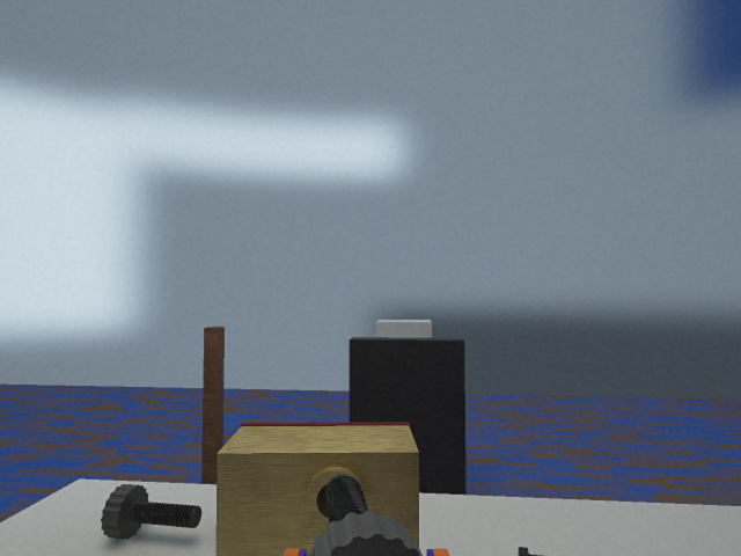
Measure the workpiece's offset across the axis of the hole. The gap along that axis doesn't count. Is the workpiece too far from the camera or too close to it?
Too close to the camera, by 13.2 mm.

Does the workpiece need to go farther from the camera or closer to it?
Farther from the camera, by 13.2 mm.

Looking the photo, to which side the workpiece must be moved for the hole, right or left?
Left

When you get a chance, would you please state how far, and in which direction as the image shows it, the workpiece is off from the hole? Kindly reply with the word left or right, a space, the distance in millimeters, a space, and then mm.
right 3.4 mm

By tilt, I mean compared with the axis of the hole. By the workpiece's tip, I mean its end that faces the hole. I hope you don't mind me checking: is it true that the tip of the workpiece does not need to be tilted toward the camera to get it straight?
Yes

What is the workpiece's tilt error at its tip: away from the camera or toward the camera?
The tip is off by 2° toward the camera.

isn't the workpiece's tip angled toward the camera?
yes

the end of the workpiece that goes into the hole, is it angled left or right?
left
